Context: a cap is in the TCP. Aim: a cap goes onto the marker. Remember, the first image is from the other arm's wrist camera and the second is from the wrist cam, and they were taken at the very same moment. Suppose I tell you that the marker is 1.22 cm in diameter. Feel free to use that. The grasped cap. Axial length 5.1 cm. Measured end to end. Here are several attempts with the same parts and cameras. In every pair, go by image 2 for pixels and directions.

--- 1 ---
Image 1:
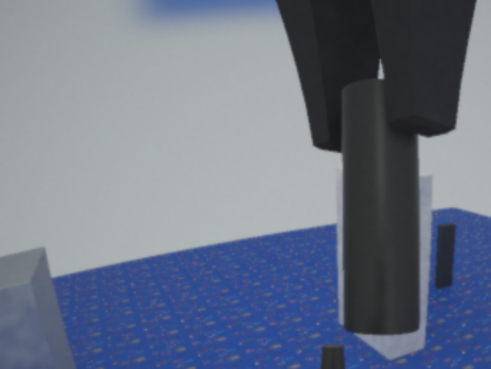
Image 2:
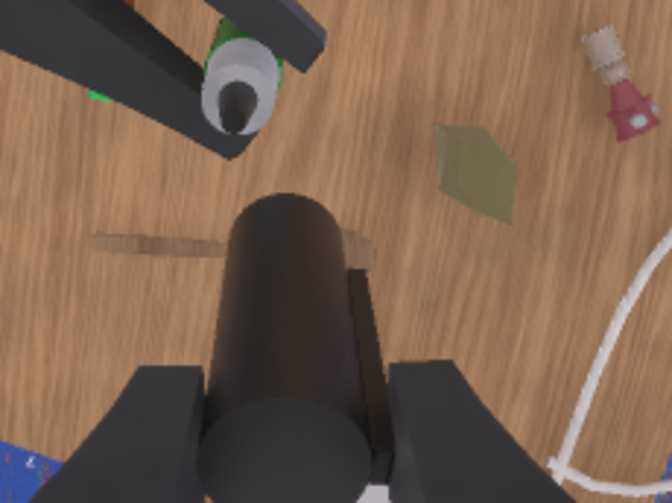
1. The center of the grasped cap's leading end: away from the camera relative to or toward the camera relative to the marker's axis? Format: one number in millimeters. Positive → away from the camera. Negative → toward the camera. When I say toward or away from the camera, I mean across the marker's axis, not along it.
18
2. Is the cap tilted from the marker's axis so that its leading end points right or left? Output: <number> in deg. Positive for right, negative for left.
0
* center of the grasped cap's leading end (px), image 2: (285, 245)
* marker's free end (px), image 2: (233, 121)

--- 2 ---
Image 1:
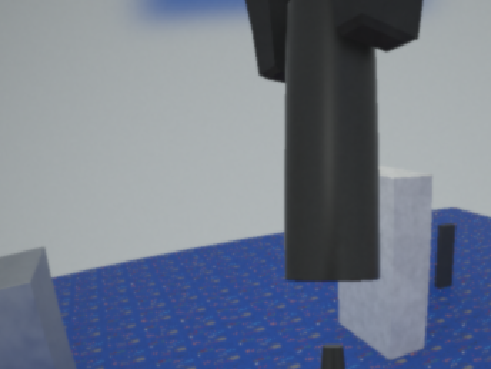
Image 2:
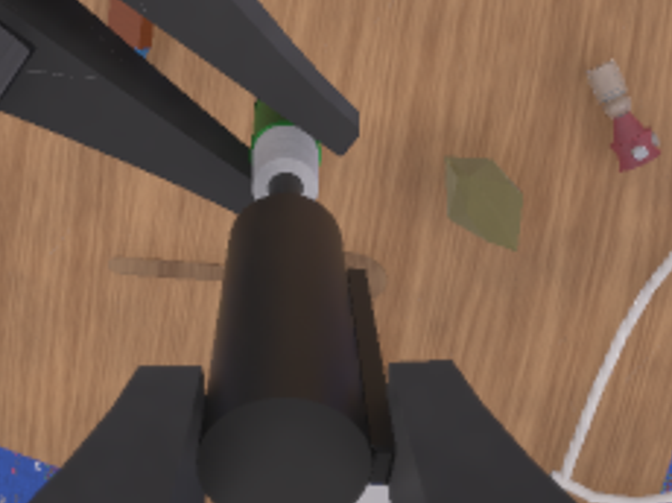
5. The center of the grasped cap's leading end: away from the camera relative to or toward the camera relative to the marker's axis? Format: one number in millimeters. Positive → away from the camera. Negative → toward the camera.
0
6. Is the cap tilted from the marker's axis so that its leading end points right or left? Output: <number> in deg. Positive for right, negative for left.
0
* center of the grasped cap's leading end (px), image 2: (285, 245)
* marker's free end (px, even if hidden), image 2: (285, 214)
